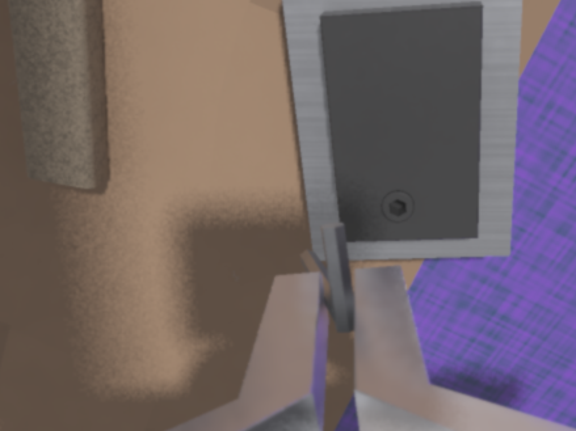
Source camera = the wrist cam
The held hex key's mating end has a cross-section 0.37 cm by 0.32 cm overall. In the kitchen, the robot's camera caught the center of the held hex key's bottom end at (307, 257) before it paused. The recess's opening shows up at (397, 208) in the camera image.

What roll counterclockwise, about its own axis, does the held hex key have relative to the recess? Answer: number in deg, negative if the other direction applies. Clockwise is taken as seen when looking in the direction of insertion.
+2
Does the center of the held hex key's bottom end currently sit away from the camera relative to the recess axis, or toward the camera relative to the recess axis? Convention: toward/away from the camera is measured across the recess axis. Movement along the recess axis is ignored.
away
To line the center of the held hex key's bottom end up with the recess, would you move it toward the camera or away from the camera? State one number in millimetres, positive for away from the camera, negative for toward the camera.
-12
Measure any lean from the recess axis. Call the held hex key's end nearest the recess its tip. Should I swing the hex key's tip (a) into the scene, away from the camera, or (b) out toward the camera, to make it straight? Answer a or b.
b
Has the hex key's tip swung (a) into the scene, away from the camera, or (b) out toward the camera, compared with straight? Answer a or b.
a
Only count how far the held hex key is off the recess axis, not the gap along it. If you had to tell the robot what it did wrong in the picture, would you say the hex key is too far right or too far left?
I'd say it's too far left.
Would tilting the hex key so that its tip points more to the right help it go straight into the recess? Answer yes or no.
yes
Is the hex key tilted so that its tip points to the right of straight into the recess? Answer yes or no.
no
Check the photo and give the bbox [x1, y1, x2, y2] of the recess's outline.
[389, 199, 406, 216]
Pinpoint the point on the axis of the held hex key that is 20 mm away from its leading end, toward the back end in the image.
(322, 281)
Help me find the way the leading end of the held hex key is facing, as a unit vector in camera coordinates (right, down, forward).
[-0.22, -0.26, 0.94]
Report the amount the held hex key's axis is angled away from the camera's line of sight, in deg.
15
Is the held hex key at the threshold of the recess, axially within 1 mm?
no
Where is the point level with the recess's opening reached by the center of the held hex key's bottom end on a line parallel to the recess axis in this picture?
(313, 239)
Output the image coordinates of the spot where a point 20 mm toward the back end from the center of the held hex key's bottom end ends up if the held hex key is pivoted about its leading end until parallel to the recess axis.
(292, 306)
